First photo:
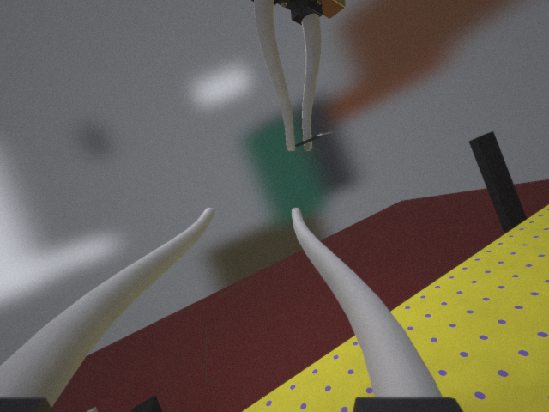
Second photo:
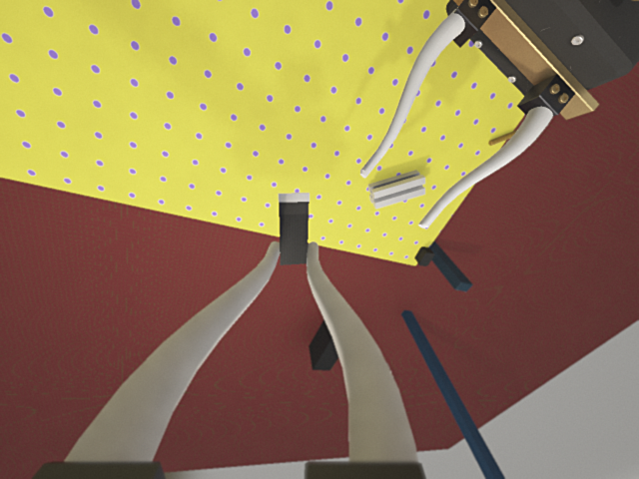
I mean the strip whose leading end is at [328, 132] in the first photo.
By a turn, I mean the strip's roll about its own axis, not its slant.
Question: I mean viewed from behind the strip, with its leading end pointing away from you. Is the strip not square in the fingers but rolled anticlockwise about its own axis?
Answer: No

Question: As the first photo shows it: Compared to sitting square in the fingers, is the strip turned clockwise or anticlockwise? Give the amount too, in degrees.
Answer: Anticlockwise, 10.2 degrees

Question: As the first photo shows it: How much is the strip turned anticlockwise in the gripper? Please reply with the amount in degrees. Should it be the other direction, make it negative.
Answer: 10.2

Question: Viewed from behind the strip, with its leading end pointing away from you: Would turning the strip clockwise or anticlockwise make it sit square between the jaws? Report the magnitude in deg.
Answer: Anticlockwise, 10.2 degrees
